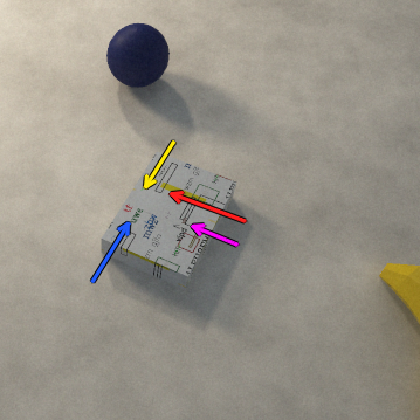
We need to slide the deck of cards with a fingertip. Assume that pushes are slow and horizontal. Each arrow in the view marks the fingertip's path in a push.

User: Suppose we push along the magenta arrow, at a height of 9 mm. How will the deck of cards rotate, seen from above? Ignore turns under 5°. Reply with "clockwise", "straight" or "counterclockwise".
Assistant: straight
